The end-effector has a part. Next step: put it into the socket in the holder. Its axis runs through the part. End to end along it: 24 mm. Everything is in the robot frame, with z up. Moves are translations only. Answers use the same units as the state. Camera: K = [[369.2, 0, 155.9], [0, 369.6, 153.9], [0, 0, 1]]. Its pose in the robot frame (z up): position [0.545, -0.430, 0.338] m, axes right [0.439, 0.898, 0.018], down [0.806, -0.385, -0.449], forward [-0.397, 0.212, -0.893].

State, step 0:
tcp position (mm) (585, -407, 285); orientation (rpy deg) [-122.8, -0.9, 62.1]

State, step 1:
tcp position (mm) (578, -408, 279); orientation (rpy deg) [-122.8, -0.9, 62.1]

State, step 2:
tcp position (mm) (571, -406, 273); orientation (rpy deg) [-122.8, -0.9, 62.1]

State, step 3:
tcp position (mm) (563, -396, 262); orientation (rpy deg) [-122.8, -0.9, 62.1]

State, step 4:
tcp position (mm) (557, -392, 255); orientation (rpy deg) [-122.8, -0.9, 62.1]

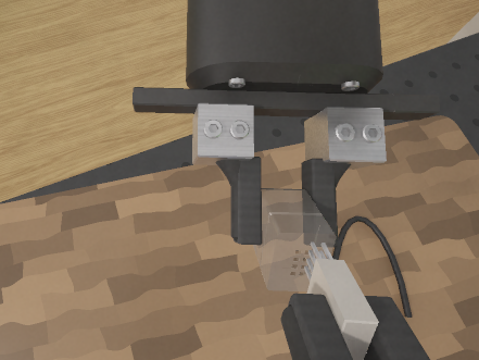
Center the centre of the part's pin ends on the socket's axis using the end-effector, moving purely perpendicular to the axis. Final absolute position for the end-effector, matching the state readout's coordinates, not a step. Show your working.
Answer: Now at (557, -392, 255)
Move by (5, -2, -7)
x: 557 + 5 = 562
y: -392 - 2 = -394
z: 255 - 7 = 248
=> (562, -394, 248)

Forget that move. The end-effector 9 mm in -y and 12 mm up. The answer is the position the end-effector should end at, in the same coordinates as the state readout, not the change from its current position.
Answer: (557, -401, 267)
